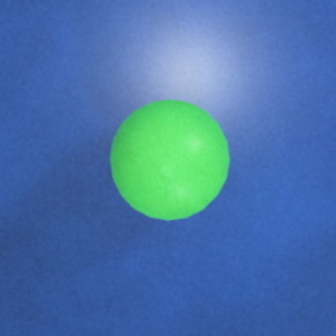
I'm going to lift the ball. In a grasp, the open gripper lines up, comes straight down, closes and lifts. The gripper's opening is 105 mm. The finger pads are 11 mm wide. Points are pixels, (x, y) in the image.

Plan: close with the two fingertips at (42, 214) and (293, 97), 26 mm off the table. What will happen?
It's held firmly, and lifts cleanly.
